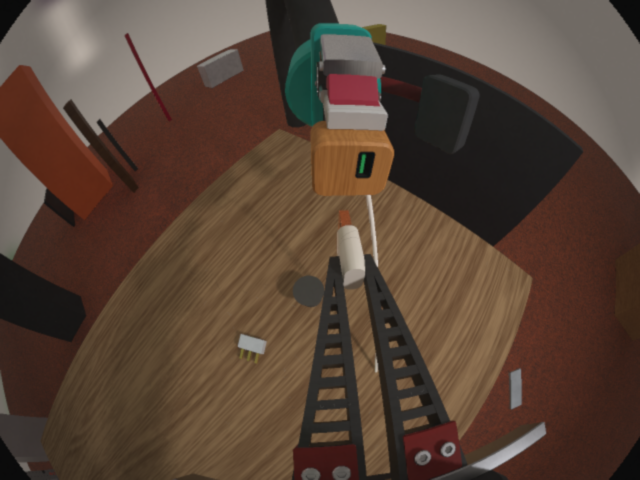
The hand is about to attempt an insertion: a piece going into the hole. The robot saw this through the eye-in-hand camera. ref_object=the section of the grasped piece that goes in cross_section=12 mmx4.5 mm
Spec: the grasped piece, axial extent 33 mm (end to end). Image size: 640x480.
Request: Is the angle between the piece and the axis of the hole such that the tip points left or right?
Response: Left
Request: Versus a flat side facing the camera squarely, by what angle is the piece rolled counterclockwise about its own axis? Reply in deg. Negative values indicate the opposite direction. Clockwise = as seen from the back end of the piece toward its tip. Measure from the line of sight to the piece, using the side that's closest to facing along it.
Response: -11
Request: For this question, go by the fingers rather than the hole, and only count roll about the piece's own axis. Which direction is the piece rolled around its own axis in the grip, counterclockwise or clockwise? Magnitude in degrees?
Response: 0 deg
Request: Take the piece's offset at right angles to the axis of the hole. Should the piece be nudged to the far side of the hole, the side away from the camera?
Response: No
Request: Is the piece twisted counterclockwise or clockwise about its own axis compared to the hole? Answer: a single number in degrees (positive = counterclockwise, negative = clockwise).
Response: 1
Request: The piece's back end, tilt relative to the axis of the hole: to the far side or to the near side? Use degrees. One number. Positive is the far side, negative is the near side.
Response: -8
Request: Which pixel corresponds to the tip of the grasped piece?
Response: [343, 219]
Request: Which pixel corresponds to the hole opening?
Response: [365, 165]
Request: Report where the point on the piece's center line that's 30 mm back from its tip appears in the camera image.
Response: [352, 272]
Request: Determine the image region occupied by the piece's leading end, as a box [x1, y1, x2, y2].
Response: [337, 209, 348, 228]
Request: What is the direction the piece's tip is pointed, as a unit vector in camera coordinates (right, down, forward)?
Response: [-0.06, -0.74, 0.67]
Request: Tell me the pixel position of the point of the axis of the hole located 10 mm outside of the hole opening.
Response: [369, 181]
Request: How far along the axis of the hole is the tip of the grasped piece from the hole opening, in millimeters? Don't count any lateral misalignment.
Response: 8.5 mm
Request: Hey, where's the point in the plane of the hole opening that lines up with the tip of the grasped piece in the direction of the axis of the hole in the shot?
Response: [341, 206]
